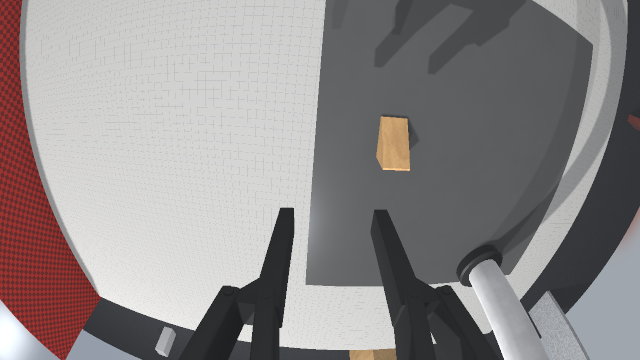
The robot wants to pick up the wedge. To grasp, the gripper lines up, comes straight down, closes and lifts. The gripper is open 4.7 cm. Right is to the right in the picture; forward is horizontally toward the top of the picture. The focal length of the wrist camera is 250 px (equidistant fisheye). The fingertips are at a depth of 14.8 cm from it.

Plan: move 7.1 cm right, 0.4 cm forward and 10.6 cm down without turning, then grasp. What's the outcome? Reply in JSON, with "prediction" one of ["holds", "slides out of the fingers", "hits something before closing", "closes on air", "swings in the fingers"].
{"prediction": "closes on air"}
